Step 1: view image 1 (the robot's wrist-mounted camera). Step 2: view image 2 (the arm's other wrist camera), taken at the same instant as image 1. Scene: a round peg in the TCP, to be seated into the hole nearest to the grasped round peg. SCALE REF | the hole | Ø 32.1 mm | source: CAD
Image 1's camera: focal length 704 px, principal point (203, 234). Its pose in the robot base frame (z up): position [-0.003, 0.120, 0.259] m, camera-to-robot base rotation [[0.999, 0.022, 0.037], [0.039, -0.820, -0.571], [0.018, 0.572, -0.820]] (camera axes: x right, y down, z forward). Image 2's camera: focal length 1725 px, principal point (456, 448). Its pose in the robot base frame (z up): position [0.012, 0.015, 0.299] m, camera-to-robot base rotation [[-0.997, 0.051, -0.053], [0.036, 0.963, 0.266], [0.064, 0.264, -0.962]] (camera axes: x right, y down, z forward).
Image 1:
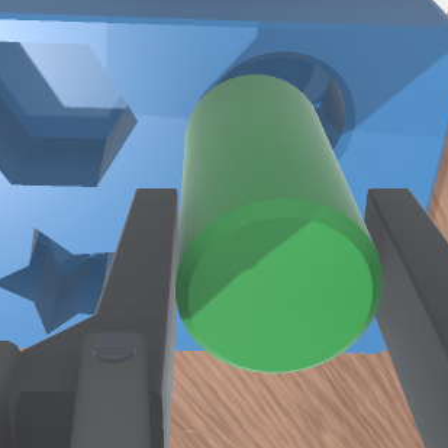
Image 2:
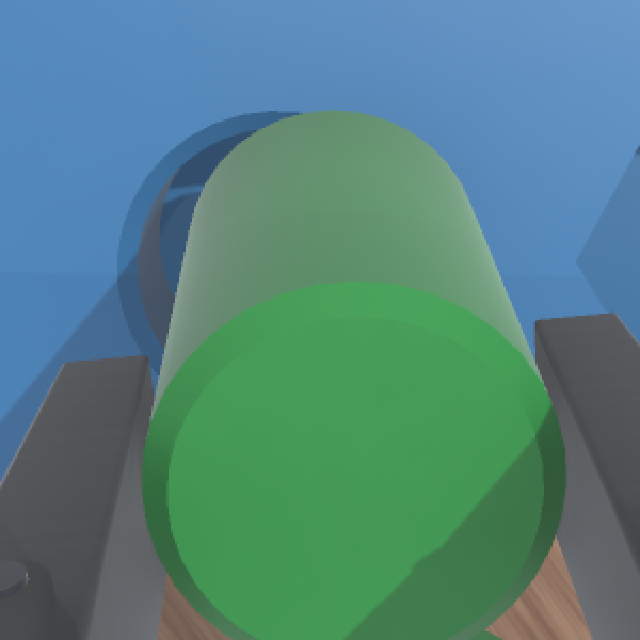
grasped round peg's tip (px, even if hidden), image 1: (252, 138)
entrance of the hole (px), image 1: (278, 125)
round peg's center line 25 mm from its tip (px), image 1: (259, 181)
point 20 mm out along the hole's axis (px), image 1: (288, 167)
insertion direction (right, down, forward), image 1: [-0.02, -0.57, 0.82]
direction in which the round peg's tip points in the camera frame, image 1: [0.00, -0.47, 0.88]
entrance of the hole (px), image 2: (280, 275)
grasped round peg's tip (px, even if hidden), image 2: (334, 250)
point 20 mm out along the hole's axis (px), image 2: (273, 308)
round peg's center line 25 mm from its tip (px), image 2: (340, 319)
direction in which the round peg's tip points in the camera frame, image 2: [-0.09, -0.37, 0.92]
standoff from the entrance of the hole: 1.8 mm
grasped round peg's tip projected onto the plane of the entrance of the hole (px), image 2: (334, 248)
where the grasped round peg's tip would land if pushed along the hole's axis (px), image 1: (252, 135)
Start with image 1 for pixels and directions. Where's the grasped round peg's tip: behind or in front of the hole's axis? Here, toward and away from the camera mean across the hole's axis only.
behind
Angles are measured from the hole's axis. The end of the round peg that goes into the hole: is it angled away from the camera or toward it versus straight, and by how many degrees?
Away from the camera, 7°
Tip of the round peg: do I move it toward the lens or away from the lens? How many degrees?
Toward the lens, 7°
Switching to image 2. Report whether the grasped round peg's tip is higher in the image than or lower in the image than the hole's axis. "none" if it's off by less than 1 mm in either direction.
higher
